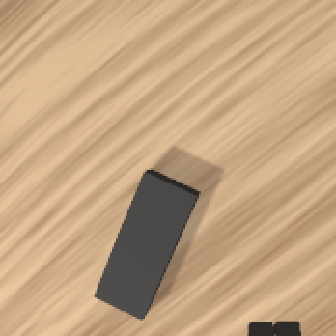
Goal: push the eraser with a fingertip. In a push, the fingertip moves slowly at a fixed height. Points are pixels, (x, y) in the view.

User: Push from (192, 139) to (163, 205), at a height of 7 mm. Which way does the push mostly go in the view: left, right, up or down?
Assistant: down

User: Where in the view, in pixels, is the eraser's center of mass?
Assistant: (146, 245)

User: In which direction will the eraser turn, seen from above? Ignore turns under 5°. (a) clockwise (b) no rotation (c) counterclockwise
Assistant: b
